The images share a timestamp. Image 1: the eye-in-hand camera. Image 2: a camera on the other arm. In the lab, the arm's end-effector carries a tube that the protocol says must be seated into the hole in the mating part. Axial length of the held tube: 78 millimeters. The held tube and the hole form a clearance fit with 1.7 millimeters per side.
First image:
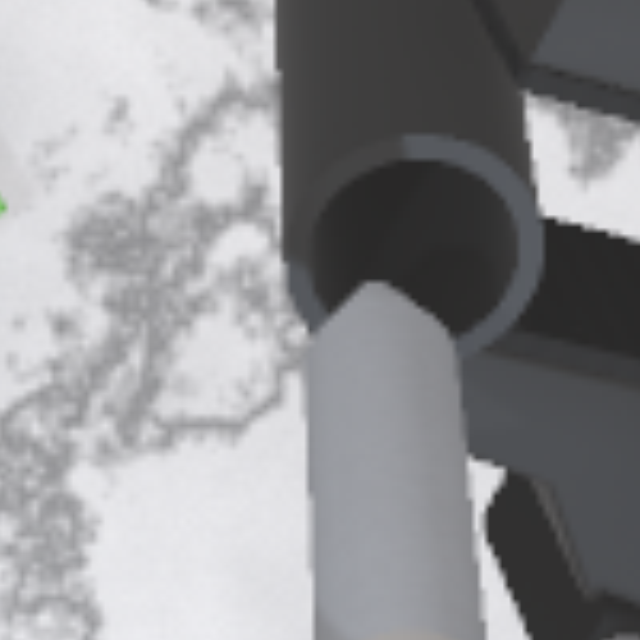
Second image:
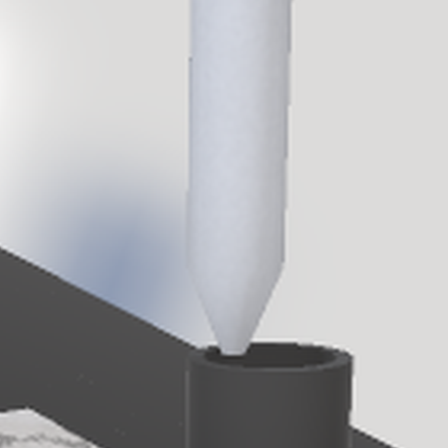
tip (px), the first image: [374, 297]
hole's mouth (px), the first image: [413, 255]
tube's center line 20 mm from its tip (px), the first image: [389, 489]
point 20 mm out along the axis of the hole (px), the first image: [430, 446]
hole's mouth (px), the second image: [269, 356]
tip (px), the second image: [233, 352]
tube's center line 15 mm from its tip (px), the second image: [237, 184]
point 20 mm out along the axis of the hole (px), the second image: [275, 127]
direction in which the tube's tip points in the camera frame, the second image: [0.01, 0.95, 0.30]
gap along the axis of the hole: 0.2 mm
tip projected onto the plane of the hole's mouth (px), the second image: [233, 354]
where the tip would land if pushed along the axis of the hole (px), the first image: [374, 296]
